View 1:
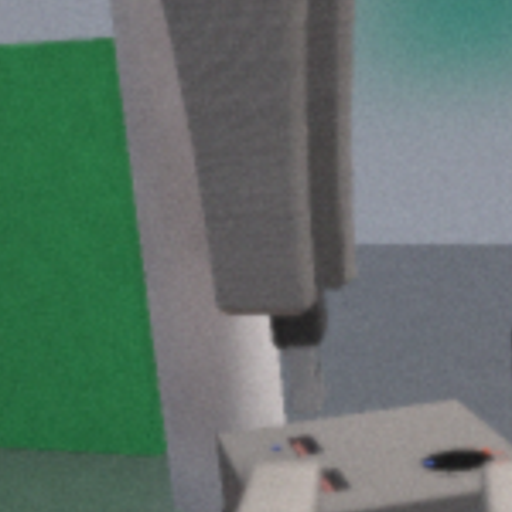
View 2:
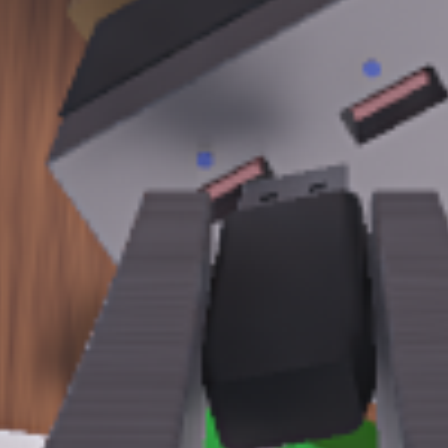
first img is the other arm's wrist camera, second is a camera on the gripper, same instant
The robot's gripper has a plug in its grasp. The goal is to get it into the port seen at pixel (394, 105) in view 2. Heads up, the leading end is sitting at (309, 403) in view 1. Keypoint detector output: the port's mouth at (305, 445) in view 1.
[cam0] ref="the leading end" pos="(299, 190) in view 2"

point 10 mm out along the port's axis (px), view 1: (299, 393)
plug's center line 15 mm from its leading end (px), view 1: (299, 320)
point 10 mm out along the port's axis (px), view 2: (398, 137)
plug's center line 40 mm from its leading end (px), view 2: (288, 364)
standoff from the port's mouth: 11 mm
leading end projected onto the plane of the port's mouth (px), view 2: (299, 151)
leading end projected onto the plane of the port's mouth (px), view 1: (316, 464)

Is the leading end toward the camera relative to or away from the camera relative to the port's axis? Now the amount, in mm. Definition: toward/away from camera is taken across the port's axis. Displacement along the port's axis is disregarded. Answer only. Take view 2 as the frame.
away, 5 mm

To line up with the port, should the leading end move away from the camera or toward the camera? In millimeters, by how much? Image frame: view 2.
toward, 5 mm

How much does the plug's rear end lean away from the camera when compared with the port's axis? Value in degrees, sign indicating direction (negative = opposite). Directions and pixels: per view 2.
-1.3

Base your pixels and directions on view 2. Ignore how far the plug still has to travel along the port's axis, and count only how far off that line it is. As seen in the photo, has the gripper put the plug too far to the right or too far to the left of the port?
It has put it too far to the left.

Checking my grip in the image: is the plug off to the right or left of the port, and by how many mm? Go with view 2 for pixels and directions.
Left, 11 mm

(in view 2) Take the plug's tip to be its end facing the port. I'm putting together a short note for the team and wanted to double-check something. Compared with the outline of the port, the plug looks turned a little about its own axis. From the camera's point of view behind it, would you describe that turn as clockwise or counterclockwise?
Clockwise

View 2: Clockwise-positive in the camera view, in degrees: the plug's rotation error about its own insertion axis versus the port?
17.3°

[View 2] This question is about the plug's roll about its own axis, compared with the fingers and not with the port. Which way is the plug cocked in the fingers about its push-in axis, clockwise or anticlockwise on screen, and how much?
anticlockwise, 13.1°

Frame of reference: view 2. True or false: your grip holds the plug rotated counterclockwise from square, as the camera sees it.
True
